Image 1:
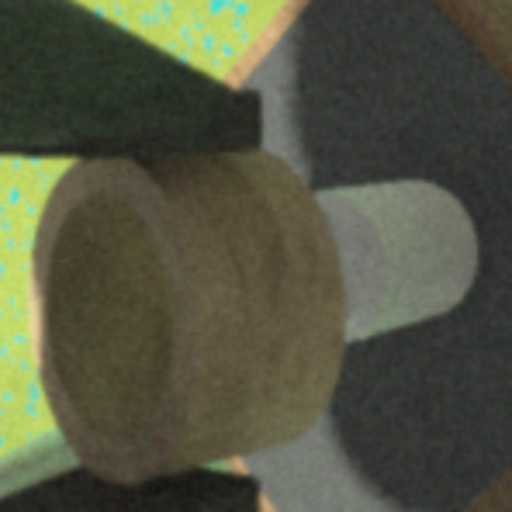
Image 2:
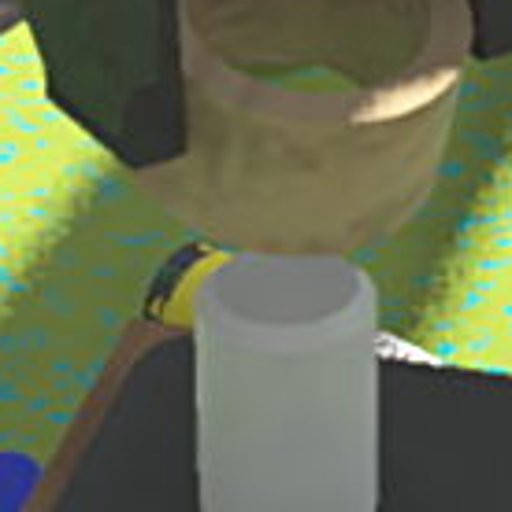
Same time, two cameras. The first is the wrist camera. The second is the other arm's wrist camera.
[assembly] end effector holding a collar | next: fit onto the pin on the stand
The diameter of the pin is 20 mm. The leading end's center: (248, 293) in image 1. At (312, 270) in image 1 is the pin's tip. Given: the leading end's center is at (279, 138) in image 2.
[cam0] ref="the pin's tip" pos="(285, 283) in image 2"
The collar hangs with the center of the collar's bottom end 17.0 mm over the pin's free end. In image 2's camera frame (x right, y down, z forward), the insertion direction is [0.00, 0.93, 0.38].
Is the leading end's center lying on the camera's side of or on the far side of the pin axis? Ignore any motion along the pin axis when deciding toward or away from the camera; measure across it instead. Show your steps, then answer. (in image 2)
Image 2: leading end at (279, 138), pin at (285, 283)
Image 1: leading end at (248, 293), pin at (312, 270)
Let g be the gap along the axis, d the offset away from image 2's camera, and s the offset to the right in image 2
s ≈ -0.5 mm
In image 2 it looks 15.4 mm out along the axis: 0.83 g + 0.56 d = 15.4
In image 1 it looks 7.8 mm out along the axis: 0.55 g - 0.6 d + 0.58 s = 7.8
Solving: g = 17.1 mm, d = 2.2 mm
Final answer: far side
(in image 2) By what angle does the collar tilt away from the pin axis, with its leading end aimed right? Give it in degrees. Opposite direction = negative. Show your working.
Leading end at (279, 138)
10 mm back along its center line: (293, 70)
If it were straight, that would be at (278, 56)
The difference has a component of 14.7 px right
At about 9.5 px/mm, that's 14.7 / 9.5 = 1.5 mm
Its tail end leans asin(1.5 / 10) = 9° that way, so its leading end points left
Final answer: -9
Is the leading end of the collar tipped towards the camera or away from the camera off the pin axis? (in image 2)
away
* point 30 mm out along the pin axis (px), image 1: (163, 301)
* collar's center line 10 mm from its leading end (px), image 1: (177, 304)
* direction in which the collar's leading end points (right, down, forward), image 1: [0.76, 0.03, 0.64]
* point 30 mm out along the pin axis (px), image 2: (283, 41)
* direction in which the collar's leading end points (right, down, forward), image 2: [-0.16, 0.80, 0.58]
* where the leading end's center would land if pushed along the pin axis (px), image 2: (281, 272)
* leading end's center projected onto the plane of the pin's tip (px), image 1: (326, 276)
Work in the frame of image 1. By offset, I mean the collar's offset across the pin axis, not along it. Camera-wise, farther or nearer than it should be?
Nearer
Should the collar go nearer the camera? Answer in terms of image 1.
No
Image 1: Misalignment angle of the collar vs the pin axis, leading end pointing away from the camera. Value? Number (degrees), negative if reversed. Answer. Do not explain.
-16
